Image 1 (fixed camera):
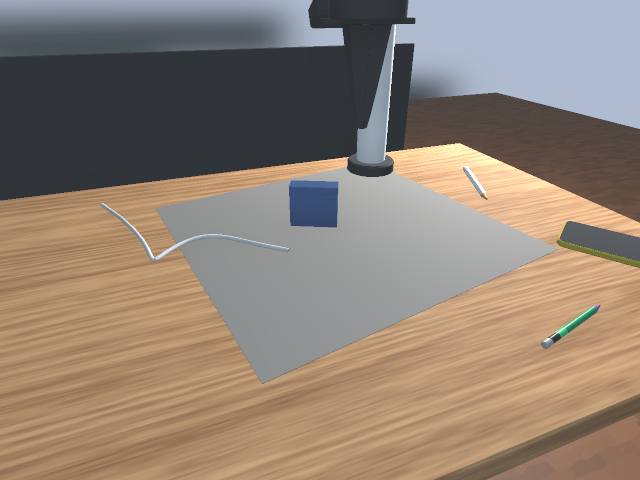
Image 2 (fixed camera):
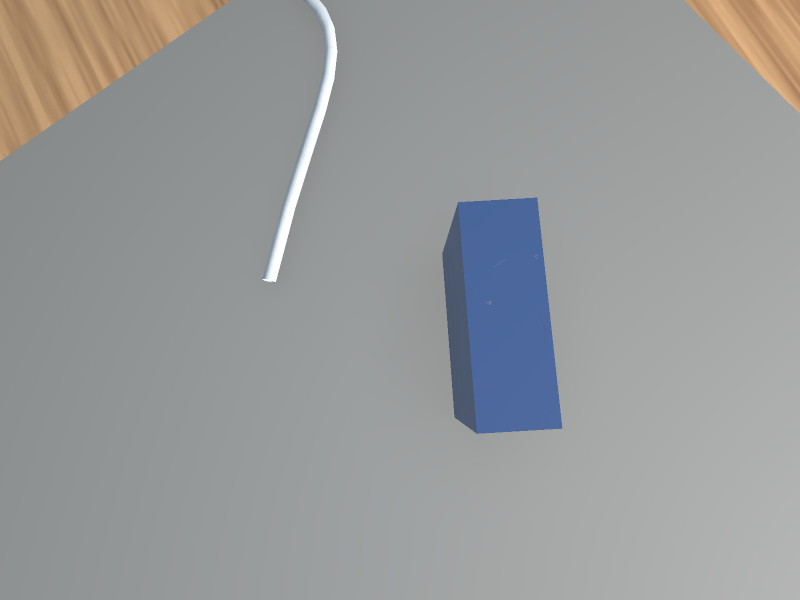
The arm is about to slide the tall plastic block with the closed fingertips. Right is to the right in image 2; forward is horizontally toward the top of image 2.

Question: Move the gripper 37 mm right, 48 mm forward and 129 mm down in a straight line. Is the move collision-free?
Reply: No
